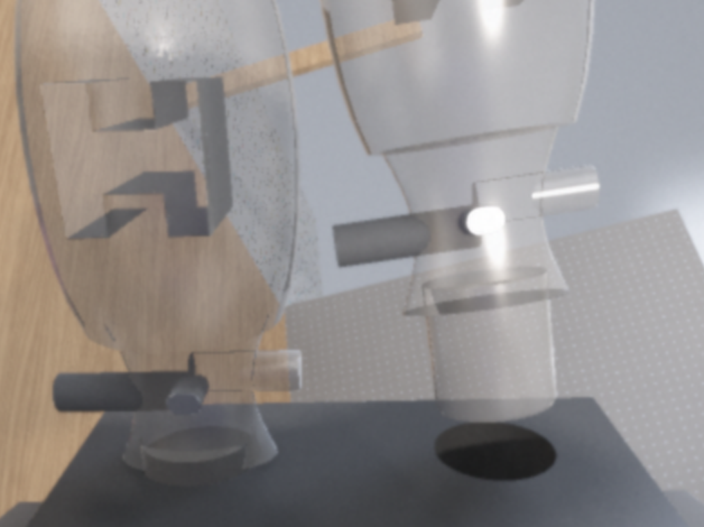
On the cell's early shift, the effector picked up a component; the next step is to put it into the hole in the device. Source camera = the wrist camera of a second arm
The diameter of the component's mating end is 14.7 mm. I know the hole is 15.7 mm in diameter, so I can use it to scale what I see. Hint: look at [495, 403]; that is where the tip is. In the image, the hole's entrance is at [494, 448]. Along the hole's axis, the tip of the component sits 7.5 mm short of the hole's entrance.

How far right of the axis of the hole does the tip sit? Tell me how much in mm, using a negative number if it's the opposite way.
-0.2
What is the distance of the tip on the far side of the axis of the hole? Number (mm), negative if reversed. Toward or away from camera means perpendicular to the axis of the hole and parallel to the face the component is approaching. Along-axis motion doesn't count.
-1.9
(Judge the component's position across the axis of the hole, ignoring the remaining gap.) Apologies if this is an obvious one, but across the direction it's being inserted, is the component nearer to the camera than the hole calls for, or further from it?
nearer
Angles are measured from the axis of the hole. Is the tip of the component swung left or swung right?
It's swung right.
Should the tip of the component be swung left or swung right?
It should be swung left.
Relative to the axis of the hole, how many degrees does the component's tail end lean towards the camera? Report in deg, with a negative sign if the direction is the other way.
-7
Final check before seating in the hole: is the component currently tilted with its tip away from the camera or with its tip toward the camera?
It is tilted with its tip 7° toward the camera.
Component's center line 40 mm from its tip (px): [461, 61]
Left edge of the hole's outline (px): [434, 443]
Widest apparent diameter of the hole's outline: 123 px
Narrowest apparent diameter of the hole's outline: 58 px
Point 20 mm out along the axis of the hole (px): [504, 302]
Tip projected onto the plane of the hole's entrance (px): [492, 456]
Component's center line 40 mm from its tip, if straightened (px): [520, 51]
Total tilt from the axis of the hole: 12 deg
